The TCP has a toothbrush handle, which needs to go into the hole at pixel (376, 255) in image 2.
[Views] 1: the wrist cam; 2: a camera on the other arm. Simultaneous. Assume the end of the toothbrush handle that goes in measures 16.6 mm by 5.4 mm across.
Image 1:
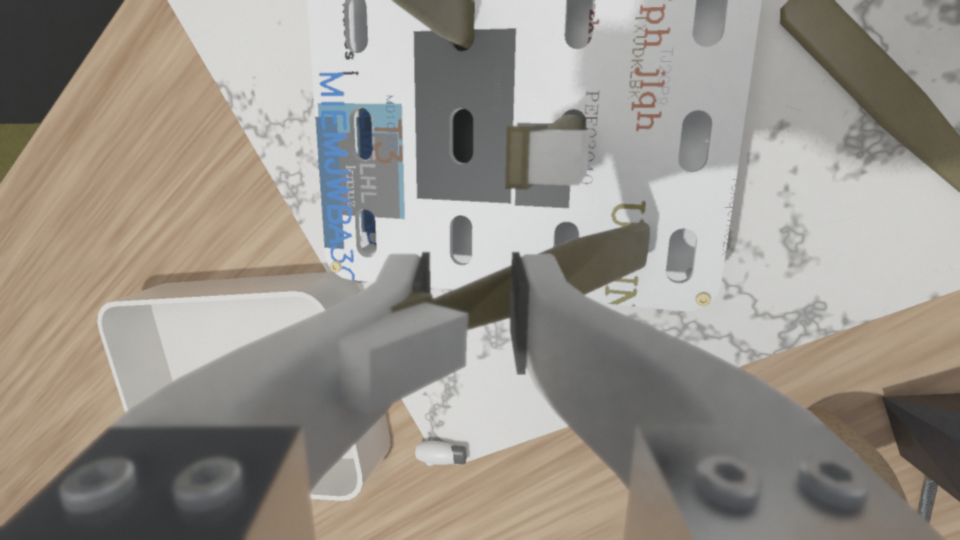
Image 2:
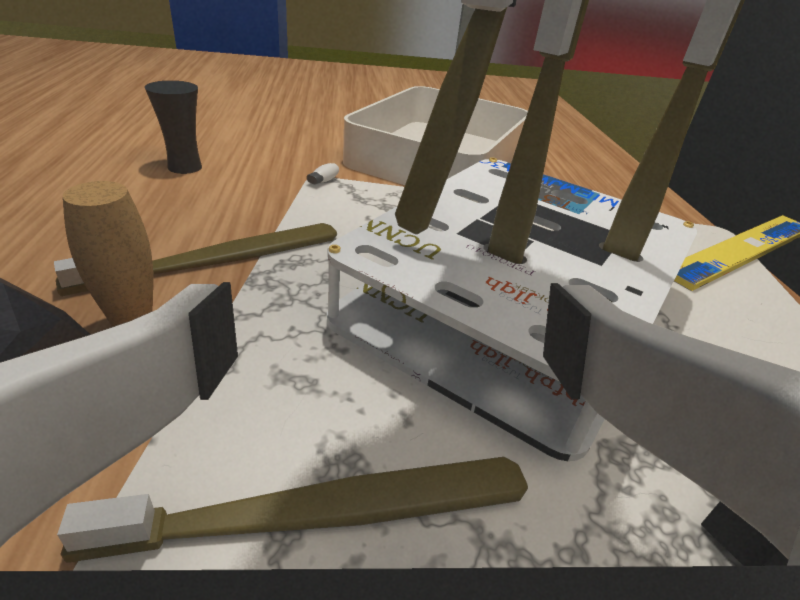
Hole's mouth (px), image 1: [681, 256]
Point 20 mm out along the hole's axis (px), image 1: [687, 270]
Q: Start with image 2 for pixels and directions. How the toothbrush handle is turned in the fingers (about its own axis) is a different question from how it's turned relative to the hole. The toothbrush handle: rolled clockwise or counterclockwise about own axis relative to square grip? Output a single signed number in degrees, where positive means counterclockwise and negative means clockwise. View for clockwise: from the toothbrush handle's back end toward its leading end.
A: -2
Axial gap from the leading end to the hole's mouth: 9.2 mm
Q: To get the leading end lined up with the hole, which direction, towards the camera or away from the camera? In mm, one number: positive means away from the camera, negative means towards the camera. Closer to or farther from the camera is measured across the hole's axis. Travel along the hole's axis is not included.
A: -8.4
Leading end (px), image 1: [644, 244]
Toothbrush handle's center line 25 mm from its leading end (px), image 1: [617, 253]
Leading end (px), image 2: [407, 229]
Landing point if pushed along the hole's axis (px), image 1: [643, 238]
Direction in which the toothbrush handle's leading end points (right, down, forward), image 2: [-0.34, 0.88, 0.34]
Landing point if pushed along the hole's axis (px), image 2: [405, 248]
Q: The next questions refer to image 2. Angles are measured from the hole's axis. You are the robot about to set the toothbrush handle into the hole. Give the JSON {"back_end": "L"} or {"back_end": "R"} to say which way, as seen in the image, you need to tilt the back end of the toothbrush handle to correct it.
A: {"back_end": "L"}
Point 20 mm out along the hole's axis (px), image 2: [379, 213]
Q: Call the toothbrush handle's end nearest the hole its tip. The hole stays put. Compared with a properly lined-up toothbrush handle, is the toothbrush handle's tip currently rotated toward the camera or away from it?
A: The tip is rotated 16° toward the camera.
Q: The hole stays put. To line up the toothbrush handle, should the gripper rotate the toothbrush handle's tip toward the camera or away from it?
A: Rotate the tip 16° away from the camera.
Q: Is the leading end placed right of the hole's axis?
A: Yes
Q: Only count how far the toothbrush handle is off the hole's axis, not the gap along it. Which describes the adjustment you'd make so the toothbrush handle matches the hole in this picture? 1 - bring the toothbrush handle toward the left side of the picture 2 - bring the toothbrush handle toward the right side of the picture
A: 1
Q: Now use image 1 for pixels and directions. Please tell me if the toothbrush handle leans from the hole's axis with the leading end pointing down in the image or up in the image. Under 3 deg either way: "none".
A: Down
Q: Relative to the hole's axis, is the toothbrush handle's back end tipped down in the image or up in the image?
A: Up
